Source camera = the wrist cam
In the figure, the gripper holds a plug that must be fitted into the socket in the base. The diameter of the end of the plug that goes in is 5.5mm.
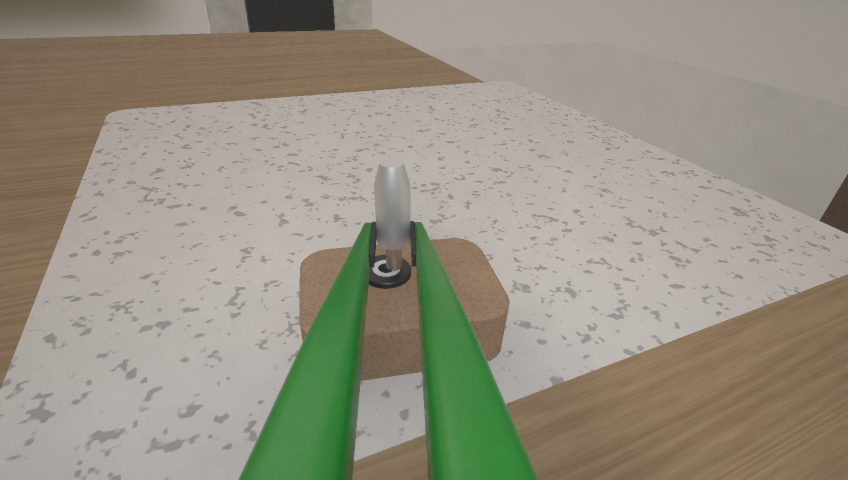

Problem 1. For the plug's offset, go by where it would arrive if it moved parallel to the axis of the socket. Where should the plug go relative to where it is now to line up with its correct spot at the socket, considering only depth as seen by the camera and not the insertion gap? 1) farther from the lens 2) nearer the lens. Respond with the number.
1
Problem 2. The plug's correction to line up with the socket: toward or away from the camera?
Away
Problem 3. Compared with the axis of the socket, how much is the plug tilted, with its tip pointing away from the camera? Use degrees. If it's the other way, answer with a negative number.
-1.2
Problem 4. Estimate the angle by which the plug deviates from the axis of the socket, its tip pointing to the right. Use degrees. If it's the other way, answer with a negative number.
1.4
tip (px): [394, 267]
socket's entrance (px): [386, 268]
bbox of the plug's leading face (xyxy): [388, 264, 399, 270]
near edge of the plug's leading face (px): [394, 270]
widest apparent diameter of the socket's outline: 16 px
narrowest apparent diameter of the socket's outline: 10 px
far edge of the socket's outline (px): [386, 263]
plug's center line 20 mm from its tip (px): [393, 216]
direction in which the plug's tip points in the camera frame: [-0.02, 0.84, 0.54]
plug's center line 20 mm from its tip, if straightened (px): [394, 217]
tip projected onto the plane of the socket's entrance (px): [394, 270]
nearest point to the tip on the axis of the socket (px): [386, 265]
